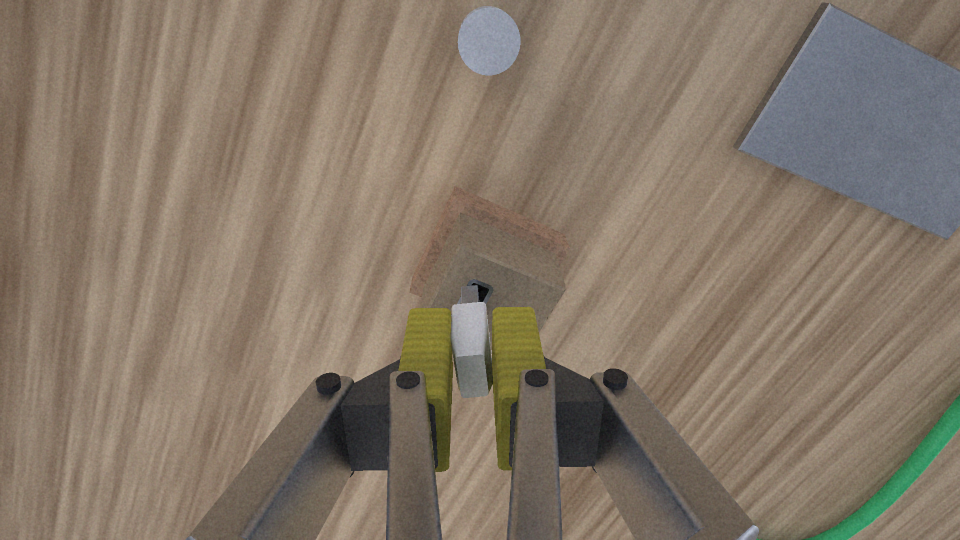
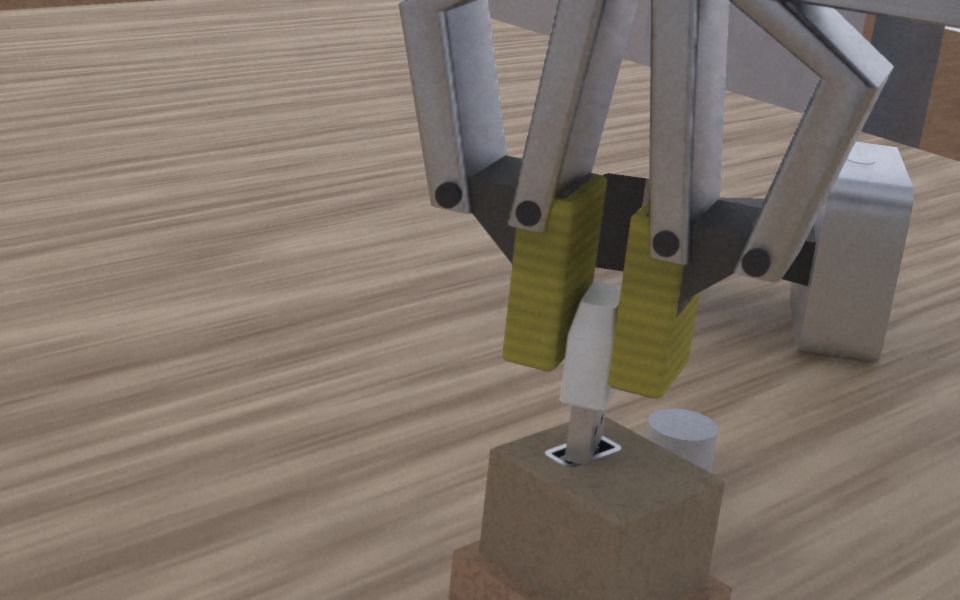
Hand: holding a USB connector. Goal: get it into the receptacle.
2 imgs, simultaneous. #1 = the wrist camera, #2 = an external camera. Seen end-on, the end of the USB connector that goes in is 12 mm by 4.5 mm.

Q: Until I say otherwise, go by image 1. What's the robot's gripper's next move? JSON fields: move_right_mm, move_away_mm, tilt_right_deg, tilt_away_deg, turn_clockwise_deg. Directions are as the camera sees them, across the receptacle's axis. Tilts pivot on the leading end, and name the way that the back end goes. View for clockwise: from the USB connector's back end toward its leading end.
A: {"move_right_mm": 0.0, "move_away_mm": -0.1, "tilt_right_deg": 0, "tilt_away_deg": 0, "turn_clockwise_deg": 31}

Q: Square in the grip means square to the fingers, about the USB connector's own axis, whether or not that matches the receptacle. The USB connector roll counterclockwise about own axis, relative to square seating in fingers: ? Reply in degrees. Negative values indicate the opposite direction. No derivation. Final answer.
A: 5.7
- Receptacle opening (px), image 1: (471, 303)
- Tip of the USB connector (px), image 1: (471, 304)
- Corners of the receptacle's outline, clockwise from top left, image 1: (473, 282), (489, 289), (470, 324), (454, 317)
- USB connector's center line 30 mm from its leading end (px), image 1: (472, 373)
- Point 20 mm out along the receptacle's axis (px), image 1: (472, 346)
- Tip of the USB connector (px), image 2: (583, 449)
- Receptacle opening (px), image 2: (583, 450)
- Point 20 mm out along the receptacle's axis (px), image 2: (597, 352)
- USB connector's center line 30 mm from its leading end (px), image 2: (603, 300)
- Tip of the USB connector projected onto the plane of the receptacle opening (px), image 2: (583, 450)
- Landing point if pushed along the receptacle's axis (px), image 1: (471, 303)
